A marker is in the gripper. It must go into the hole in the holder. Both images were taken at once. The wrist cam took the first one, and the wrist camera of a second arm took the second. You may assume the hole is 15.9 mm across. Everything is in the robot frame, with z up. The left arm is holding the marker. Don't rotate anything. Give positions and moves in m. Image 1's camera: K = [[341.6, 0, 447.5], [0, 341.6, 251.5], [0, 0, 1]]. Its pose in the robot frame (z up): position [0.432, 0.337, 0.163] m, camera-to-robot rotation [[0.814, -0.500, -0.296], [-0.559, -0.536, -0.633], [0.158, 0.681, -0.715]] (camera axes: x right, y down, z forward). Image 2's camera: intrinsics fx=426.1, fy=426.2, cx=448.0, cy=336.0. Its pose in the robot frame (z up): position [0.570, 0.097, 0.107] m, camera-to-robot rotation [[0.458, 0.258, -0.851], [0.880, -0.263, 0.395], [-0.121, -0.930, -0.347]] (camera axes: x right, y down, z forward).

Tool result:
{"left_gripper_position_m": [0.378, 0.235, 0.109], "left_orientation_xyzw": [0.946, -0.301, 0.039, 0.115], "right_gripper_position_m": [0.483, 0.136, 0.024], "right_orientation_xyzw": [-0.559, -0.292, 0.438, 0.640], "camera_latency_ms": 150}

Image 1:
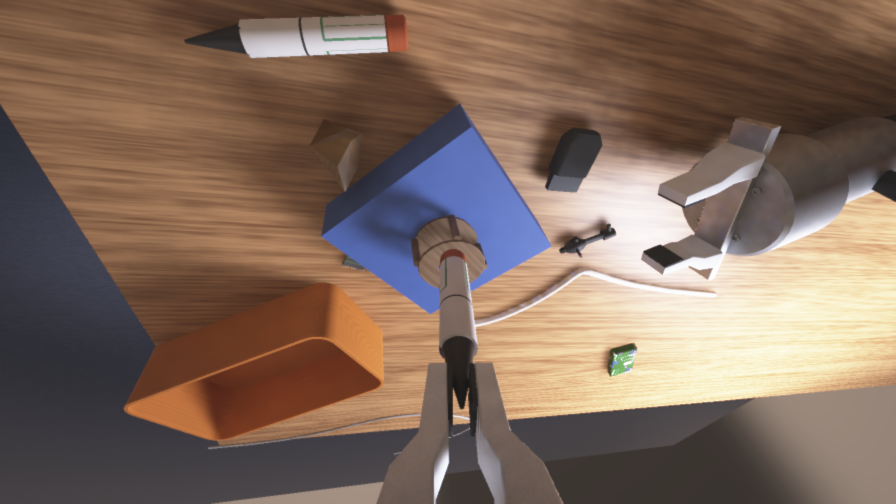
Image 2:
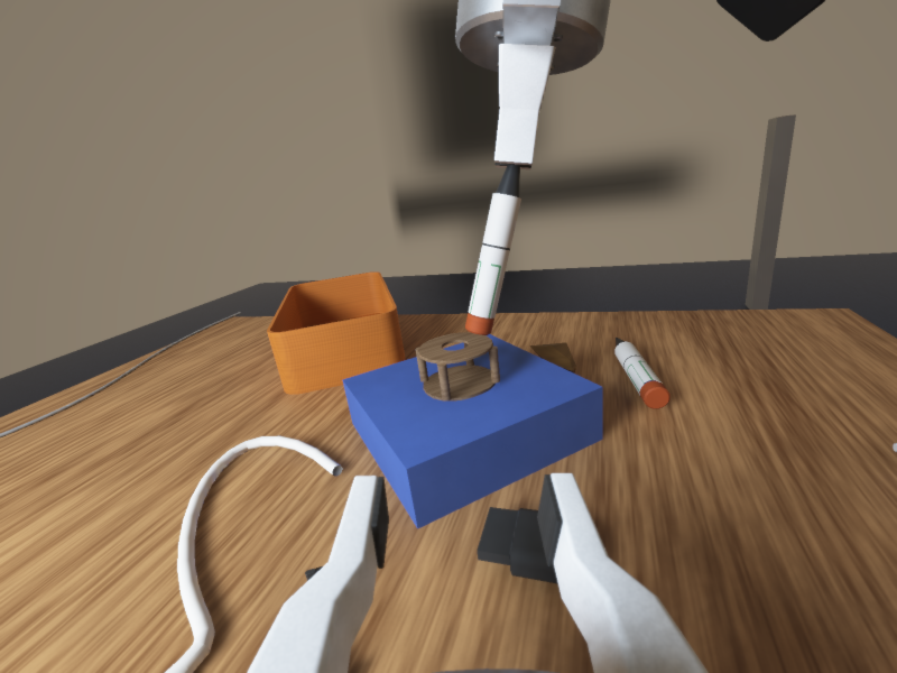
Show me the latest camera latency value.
150 ms
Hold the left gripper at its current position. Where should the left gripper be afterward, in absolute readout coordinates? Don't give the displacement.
[0.378, 0.235, 0.109]
